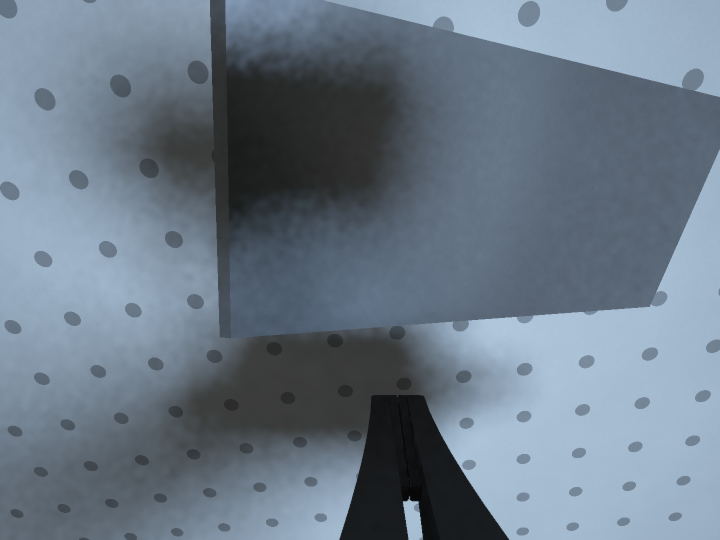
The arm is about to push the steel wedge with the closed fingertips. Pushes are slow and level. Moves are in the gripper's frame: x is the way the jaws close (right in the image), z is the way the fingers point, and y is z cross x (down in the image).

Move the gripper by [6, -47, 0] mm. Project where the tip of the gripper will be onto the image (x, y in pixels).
[430, 233]

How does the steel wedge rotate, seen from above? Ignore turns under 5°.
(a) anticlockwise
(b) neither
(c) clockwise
b
